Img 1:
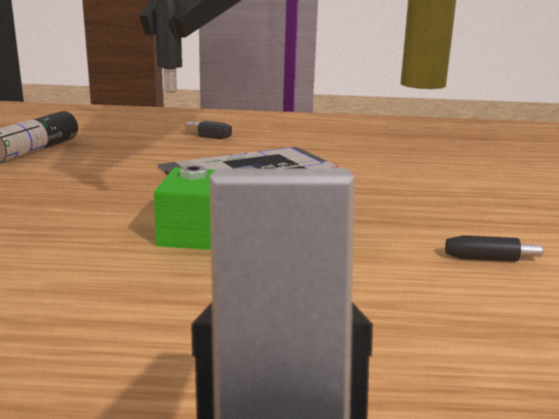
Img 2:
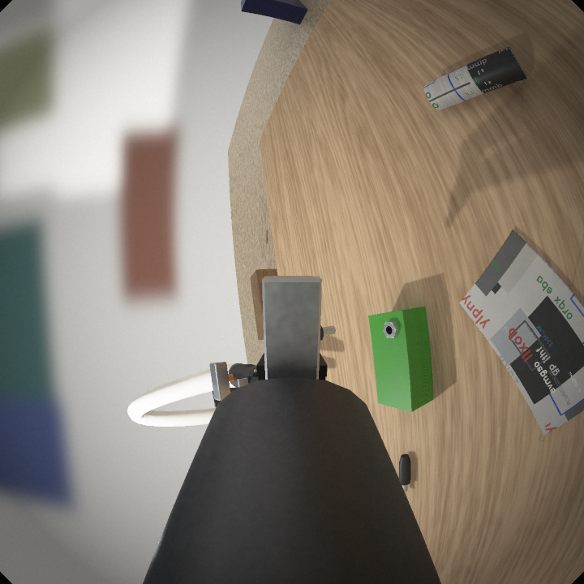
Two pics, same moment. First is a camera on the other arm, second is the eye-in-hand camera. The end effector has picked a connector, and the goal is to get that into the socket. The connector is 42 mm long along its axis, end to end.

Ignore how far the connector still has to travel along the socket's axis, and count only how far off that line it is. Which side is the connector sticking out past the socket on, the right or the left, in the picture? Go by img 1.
left
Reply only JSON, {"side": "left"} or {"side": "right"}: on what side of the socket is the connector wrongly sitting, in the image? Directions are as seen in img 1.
{"side": "left"}
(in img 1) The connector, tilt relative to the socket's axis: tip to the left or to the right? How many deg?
0°
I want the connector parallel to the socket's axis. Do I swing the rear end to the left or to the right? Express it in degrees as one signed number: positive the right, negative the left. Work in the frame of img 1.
0
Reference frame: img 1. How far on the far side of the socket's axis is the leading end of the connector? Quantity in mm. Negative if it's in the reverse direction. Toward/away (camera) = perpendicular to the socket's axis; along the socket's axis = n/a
-9
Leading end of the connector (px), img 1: [170, 92]
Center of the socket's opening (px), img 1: [193, 168]
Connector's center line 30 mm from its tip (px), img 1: [168, 20]
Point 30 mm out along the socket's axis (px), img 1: [192, 105]
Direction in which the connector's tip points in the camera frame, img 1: [-0.03, 0.93, 0.36]
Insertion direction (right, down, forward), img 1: [-0.03, 0.93, 0.36]
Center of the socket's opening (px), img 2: [389, 330]
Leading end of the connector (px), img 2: [334, 329]
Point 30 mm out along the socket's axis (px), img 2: [355, 337]
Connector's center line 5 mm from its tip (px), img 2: [327, 330]
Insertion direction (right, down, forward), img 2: [0.92, -0.07, 0.39]
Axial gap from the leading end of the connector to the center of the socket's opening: 38 mm
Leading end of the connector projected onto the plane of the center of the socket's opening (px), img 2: [377, 321]
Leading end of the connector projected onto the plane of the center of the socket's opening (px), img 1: [173, 174]
